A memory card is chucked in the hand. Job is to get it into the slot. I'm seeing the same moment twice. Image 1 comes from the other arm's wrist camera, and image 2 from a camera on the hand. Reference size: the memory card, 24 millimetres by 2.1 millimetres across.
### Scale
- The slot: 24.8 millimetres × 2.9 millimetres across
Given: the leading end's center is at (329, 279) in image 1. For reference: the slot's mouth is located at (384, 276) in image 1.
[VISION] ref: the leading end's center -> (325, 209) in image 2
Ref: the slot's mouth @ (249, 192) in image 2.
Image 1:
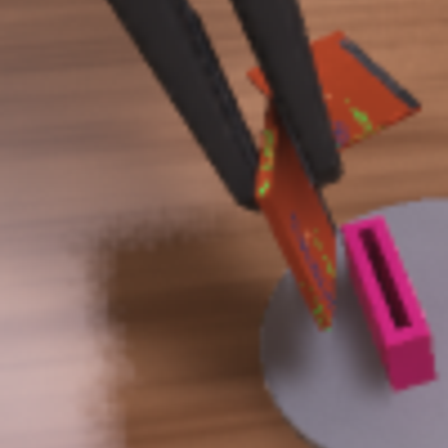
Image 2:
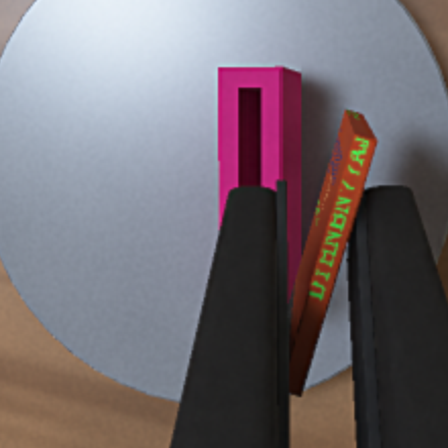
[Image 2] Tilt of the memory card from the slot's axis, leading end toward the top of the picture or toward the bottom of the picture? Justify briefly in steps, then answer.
Leading end at (325, 209)
30 mm back along its center line: (327, 264)
If it were straight, that would be at (277, 232)
The difference has a component of 30.8 px toward the bottom of the picture
At about 11.1 px/mm, that's 30.8 / 11.1 = 2.8 mm
Its tail end leans asin(2.8 / 30) = 5° that way, so its leading end points toward the top of the picture
Answer: Up

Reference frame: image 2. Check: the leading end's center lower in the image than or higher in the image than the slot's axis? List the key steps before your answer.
Leading end at (325, 209), slot at (249, 192)
Gap along the axis ≈ 0.8 mm
Pushed straight in, it lands at (326, 209)
Its miss has a component of 16.1 px toward the bottom of the picture
Scale that way ≈ 8.41 px/mm
Offset = 16.1 / 8.41 = 1.9 mm
Answer: Lower

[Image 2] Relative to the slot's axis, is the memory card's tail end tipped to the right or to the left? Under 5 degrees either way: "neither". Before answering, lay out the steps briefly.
Leading end at (325, 209)
30 mm back along its center line: (327, 264)
If it were straight, that would be at (277, 232)
The difference has a component of 48.7 px to the right
At about 11.01 px/mm, that's 48.7 / 11.01 = 4.4 mm
Its tail end leans asin(4.4 / 30) = 8° that way, so its leading end points to the left
Answer: Right

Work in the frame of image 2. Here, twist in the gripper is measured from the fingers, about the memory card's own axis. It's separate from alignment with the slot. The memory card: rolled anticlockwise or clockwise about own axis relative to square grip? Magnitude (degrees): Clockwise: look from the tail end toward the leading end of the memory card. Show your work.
Across its leading end, its midline runs from (316, 207) to (333, 212)
Square in the fingers, that would run from (316, 209) to (334, 209)
So it's rolled about 16° clockwise
Answer: Clockwise, 16 degrees

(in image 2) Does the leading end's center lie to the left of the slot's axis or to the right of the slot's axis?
Right

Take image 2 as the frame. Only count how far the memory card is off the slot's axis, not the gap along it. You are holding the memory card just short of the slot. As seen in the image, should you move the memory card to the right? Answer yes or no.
No

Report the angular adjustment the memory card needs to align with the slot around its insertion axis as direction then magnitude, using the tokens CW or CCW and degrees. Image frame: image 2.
CCW 16

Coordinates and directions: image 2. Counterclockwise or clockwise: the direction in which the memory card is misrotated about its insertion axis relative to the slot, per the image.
clockwise

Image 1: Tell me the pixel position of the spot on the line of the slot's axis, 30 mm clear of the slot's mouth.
(365, 152)

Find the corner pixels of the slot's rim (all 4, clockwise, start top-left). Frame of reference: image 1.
(357, 230), (372, 226), (412, 325), (396, 330)

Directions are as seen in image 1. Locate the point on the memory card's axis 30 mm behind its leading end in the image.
(271, 151)

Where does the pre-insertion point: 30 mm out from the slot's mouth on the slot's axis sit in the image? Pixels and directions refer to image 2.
(181, 209)

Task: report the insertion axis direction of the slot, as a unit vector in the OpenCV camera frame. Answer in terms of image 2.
[0.17, -0.07, 0.98]

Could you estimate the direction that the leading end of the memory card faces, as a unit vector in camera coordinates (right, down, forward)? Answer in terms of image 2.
[0.03, -0.16, 0.99]

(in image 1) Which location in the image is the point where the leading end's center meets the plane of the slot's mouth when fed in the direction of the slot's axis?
(329, 282)
